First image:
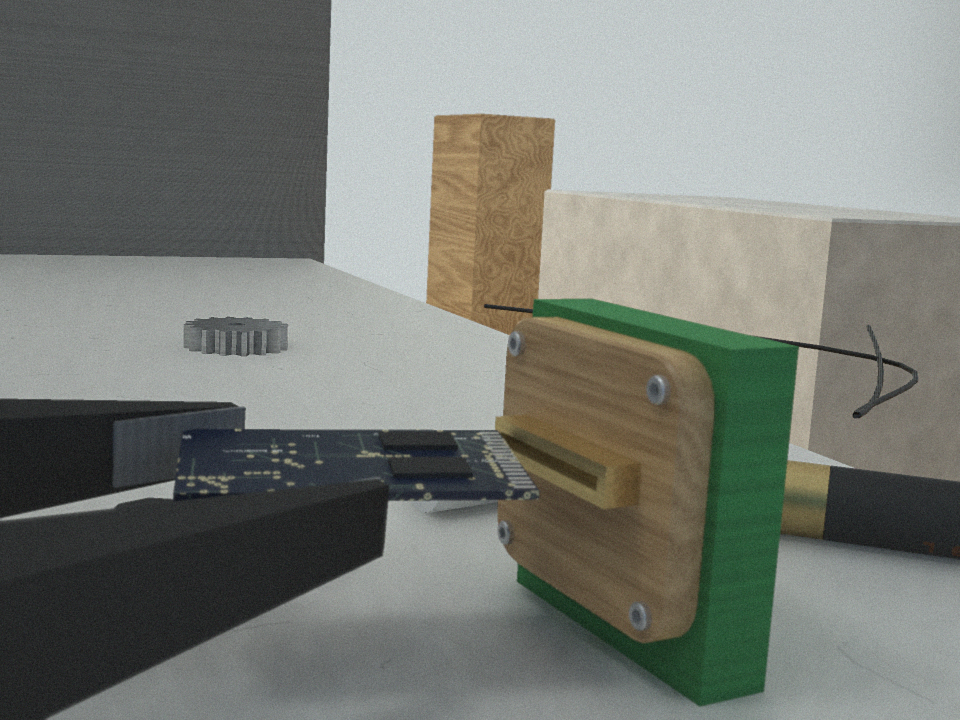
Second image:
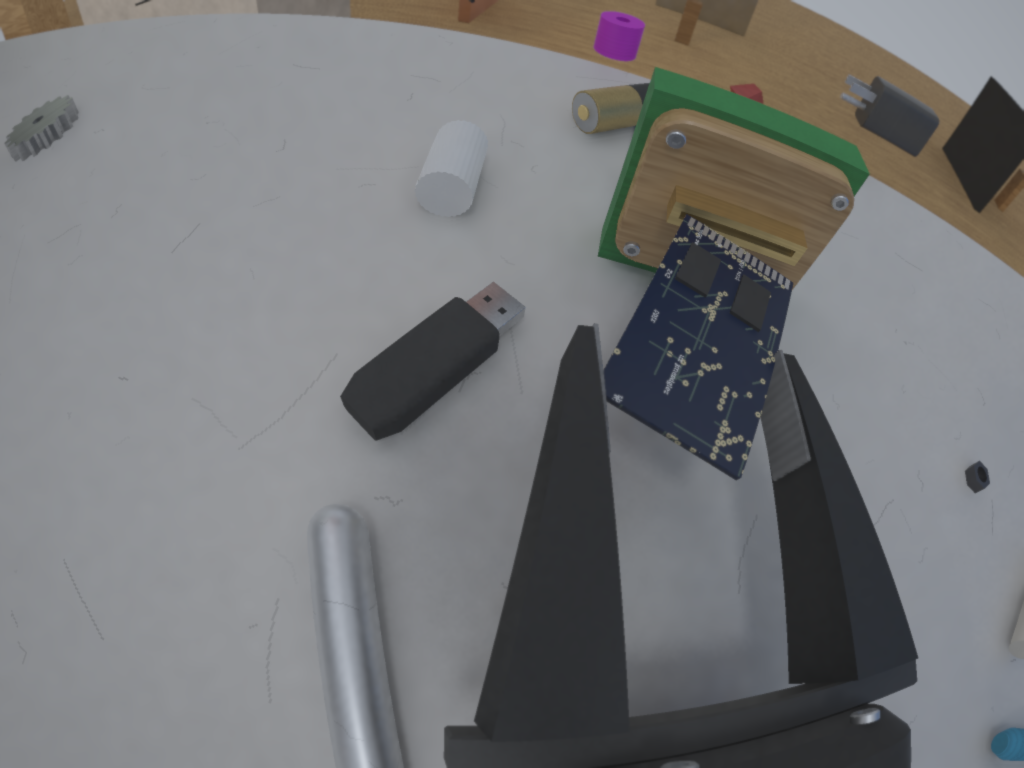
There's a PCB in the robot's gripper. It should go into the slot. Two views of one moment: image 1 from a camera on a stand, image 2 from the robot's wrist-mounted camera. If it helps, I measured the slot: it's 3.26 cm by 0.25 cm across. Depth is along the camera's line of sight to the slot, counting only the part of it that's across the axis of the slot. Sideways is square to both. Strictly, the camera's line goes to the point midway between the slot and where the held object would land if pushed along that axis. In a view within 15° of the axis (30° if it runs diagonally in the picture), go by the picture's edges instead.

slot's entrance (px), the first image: [545, 459]
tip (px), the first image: [517, 462]
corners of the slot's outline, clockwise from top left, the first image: [500, 431], [597, 476], [596, 491], [500, 444]
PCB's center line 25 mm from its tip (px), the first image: [375, 462]
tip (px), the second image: [740, 249]
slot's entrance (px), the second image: [739, 234]
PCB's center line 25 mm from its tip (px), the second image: [716, 315]
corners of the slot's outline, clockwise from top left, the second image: [681, 211], [795, 251], [791, 257], [678, 218]
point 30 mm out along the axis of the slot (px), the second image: [746, 326]
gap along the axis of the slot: 5.7 mm
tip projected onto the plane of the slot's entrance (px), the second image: [738, 234]
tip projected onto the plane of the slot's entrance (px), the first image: [545, 459]
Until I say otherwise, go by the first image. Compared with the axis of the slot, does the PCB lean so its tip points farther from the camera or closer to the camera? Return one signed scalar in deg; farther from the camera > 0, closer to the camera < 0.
-16
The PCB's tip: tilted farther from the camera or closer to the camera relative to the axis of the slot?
closer
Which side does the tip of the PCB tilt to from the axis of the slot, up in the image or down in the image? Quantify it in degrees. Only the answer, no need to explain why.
5 degrees down
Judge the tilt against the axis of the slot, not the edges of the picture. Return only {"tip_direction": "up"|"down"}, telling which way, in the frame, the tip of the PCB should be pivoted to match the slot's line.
{"tip_direction": "up"}
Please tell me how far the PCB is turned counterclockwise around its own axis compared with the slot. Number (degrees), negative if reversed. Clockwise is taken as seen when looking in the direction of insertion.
-4
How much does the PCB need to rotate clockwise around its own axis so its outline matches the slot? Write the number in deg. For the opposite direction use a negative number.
-4
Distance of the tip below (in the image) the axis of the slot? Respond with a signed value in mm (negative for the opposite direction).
0.0
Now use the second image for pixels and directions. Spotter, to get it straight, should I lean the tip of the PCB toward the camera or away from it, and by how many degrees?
Toward the camera, 8°
